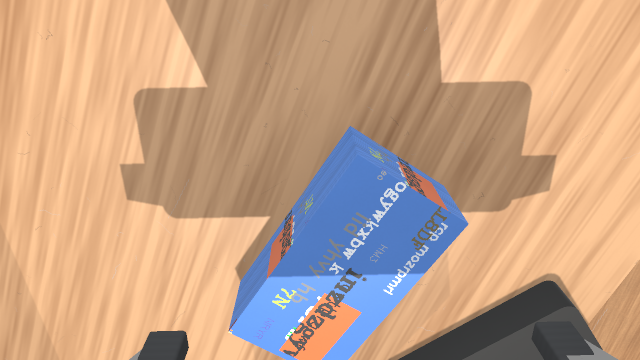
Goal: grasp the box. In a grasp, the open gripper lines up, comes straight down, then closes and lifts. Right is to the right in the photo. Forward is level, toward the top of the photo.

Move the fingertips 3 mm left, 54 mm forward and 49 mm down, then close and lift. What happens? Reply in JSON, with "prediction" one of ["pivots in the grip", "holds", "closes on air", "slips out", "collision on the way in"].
{"prediction": "closes on air"}

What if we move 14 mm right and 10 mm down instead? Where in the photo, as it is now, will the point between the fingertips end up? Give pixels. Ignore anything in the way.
(400, 312)
